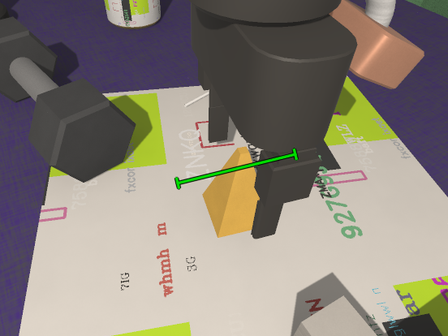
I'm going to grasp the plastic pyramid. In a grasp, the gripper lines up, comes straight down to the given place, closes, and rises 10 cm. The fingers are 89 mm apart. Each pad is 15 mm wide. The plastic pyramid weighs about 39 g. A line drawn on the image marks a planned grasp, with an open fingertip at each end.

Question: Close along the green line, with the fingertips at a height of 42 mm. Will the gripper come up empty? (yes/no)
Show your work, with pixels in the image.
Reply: Open fingertips: [177, 183] and [295, 154]
Way in: clear.
The fingers overlap it by 21 mm from their tips.
Width at the pads: 18 mm
Once gripped, the pads press on it about 15° from head-on.
Weight: about 39 g
Center of mass: [237, 194], 3 mm horizontally from the middle of where it's gripped
The pads can hold that.
Answer: no
